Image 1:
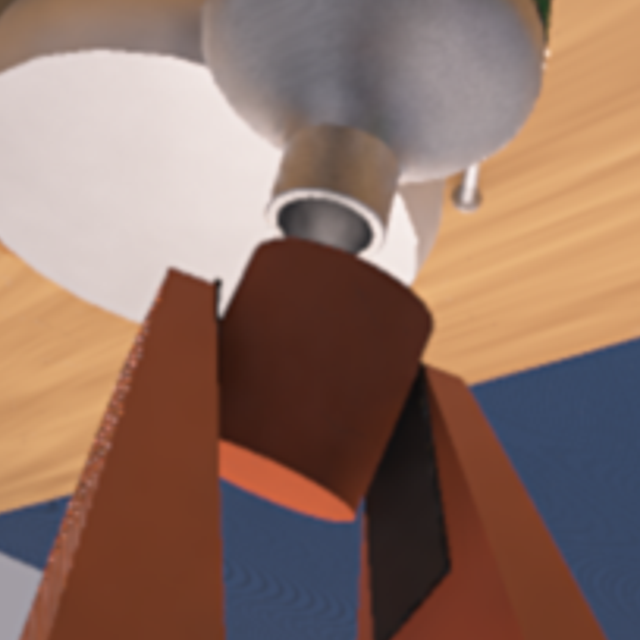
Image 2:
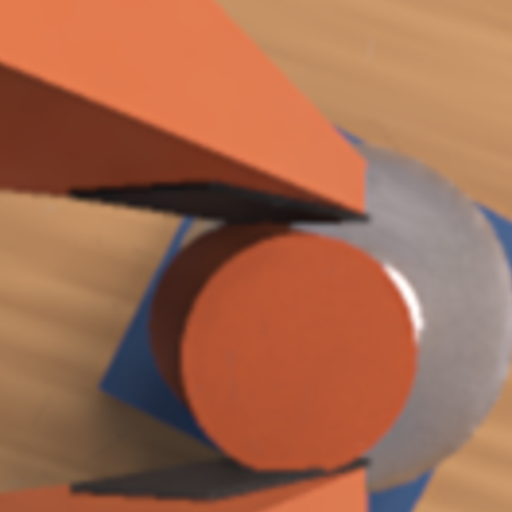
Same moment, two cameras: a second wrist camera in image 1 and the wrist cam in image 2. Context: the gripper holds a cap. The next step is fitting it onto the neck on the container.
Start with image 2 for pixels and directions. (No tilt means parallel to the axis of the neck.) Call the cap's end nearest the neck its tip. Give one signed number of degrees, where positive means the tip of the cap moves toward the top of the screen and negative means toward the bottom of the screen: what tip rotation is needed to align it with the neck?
-6.6
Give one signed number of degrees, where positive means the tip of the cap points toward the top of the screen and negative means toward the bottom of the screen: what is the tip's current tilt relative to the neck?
6.6
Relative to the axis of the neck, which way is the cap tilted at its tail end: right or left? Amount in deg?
12.6 degrees right
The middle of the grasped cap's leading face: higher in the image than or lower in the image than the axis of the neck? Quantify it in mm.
0.5 mm higher
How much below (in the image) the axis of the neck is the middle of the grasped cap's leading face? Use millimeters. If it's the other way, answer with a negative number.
-0.5
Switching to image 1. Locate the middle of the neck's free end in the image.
(324, 228)
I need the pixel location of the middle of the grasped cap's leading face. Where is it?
(343, 289)
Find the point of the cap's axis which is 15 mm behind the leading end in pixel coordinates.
(284, 420)
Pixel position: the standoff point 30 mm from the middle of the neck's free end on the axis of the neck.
(263, 461)
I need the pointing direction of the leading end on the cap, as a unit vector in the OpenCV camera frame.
[0.40, -0.87, 0.28]
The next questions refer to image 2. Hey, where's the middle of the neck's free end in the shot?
(356, 323)
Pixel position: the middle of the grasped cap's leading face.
(249, 322)
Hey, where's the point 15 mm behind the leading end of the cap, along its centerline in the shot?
(285, 345)
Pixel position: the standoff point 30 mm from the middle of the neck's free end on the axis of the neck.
(379, 330)
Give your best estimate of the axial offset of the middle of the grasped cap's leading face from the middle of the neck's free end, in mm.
14.0
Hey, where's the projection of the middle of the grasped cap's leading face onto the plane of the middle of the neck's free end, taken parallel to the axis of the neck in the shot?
(251, 320)
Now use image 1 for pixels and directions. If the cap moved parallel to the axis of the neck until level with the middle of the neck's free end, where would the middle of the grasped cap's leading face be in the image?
(369, 182)
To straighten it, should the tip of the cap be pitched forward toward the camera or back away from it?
The tip should be pitched back away from the camera.
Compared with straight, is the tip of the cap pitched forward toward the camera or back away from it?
The tip is pitched forward toward the camera.
